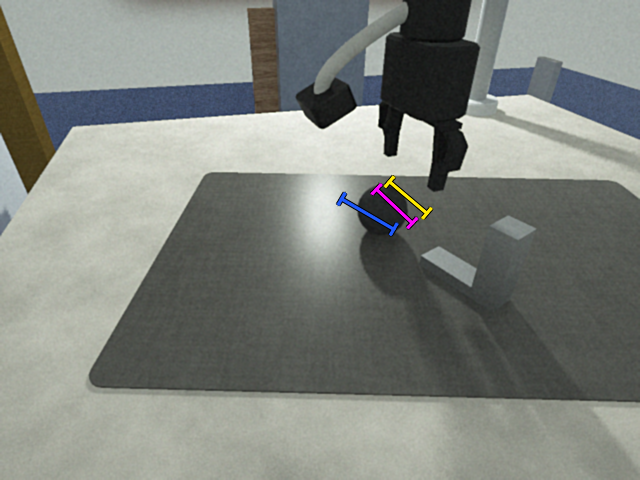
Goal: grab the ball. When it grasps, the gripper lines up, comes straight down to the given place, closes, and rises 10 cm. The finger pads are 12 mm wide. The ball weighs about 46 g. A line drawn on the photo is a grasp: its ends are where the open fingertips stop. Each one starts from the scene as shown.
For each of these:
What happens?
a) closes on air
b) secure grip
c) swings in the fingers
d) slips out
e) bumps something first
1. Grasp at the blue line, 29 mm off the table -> d
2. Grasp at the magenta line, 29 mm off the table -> b
